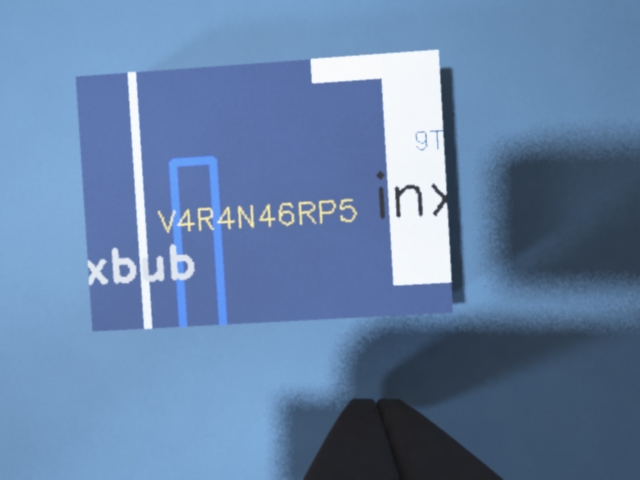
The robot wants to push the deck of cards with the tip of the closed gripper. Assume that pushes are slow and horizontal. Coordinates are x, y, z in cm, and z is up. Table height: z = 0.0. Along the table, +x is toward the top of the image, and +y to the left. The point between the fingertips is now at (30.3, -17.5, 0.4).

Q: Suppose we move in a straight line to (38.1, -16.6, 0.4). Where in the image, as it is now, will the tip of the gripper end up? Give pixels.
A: (344, 129)

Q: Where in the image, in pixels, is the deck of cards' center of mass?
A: (267, 196)

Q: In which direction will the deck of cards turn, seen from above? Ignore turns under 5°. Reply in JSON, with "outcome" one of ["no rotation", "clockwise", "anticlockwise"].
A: {"outcome": "anticlockwise"}

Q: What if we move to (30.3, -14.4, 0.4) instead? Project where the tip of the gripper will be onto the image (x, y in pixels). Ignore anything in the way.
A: (264, 412)

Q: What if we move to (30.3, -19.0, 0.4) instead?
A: (430, 414)
